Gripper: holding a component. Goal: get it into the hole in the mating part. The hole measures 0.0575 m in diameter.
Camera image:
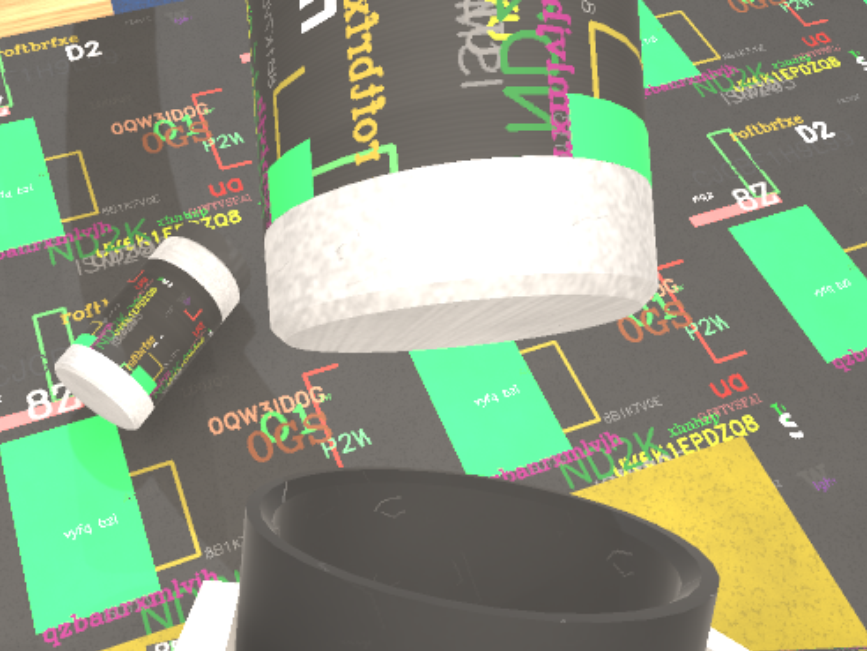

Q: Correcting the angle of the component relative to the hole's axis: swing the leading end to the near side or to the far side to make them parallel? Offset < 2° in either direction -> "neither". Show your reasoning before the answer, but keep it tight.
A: If it were straight, the component would be seen about 89° from end-on
It's seen about 97° from end-on
Its back end leans 97 - 89 = 8° to the far side, so its leading end points to the near side
Answer: far side
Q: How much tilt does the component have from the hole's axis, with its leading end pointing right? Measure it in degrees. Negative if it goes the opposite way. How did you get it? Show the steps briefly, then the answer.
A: Leading end at [455, 329]
30 mm back along its center line: [440, 123]
If it were straight, that would be at [483, 110]
The difference has a component of 42.6 px left
At about 7.17 px/mm, that's 42.6 / 7.17 = 5.9 mm
Its back end leans asin(5.9 / 30) = 11° that way, so its leading end points right
Answer: +11
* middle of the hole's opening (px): [467, 521]
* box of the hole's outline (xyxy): [275, 472, 682, 605]
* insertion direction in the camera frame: [-0.09, 0.98, 0.18]
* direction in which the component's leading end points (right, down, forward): [0.07, 1.00, 0.00]
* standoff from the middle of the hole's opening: 27.6 mm
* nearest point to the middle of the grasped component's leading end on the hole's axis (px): [493, 333]
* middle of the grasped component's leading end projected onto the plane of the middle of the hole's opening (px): [432, 512]
